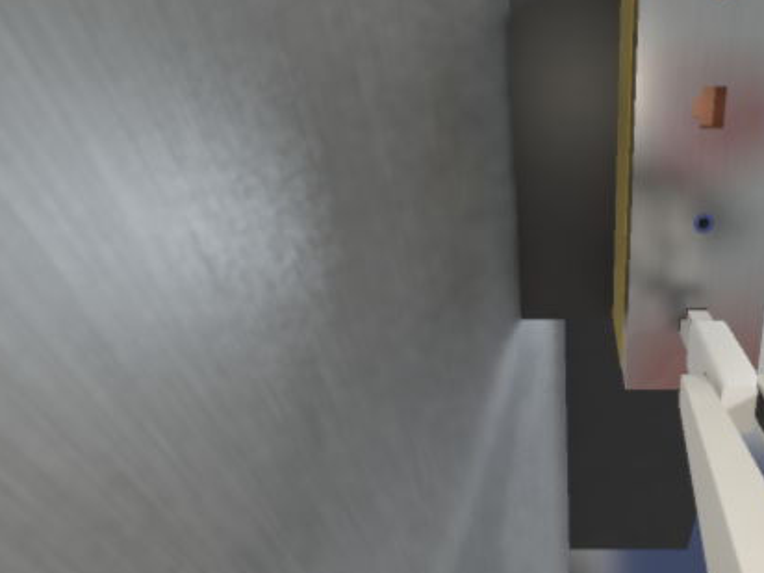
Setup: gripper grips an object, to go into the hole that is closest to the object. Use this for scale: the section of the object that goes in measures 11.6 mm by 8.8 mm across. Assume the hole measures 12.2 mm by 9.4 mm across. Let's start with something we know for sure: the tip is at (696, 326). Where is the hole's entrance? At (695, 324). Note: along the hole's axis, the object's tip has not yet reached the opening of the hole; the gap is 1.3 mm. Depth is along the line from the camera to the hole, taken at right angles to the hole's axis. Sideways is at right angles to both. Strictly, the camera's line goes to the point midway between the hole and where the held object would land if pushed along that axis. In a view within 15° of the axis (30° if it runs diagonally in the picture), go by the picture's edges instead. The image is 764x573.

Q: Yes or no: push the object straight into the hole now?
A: Yes. It's lined up and straight, so guide it straight in.
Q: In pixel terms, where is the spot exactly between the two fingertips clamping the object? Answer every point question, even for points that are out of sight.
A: (725, 385)
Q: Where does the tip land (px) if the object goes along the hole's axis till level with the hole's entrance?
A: (695, 324)
